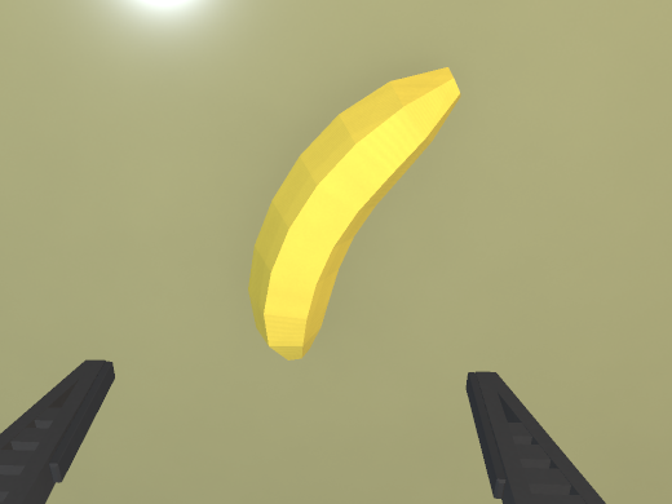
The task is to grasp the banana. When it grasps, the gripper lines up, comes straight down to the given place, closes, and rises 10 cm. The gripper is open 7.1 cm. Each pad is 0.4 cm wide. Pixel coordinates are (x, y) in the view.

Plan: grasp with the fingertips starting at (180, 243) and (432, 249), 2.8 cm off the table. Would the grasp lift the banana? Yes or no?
No
